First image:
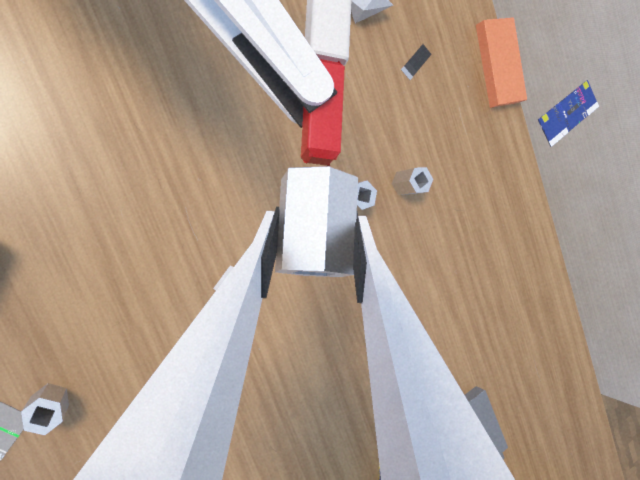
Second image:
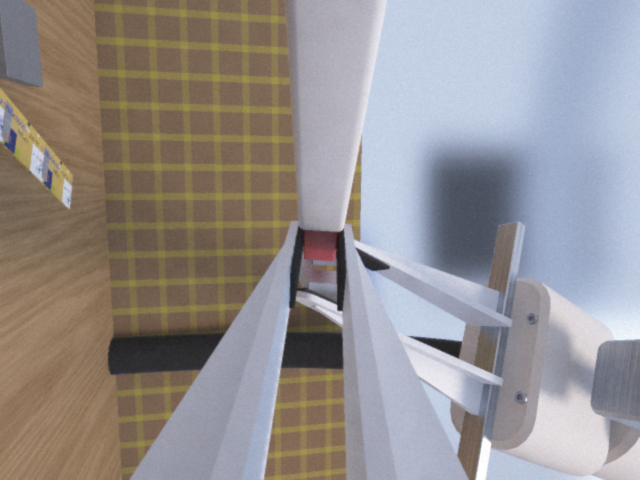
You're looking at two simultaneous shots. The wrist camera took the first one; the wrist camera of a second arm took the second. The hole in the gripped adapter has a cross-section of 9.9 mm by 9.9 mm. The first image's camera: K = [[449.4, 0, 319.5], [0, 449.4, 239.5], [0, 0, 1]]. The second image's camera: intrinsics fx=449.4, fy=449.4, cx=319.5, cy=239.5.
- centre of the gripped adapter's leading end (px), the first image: (318, 177)
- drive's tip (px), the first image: (319, 161)
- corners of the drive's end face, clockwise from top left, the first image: (309, 155), (337, 159), (329, 167), (303, 163)
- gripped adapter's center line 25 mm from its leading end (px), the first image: (313, 269)
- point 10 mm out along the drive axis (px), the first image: (317, 196)
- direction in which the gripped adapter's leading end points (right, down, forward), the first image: [0.05, -0.99, 0.15]
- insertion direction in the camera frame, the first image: [0.05, -0.99, 0.15]
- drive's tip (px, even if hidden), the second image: (319, 247)
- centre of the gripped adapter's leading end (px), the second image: (327, 256)
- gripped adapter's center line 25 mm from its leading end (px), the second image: (325, 276)
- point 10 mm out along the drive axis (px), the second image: (319, 257)
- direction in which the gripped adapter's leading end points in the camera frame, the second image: [0.02, -0.35, -0.94]
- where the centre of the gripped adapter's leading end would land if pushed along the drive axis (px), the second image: (328, 250)
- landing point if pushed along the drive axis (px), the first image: (319, 158)

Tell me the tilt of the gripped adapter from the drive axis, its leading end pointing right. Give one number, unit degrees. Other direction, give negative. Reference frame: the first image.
0

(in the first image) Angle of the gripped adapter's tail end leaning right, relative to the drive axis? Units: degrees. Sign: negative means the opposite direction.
0

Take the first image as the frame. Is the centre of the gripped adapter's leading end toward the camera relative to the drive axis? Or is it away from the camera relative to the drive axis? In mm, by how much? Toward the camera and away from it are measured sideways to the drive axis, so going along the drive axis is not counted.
toward, 3 mm

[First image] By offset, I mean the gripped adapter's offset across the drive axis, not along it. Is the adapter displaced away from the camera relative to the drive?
No

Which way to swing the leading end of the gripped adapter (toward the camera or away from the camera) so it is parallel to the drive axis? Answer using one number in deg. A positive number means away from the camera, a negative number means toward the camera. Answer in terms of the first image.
0

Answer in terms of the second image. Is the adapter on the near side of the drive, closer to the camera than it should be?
Yes
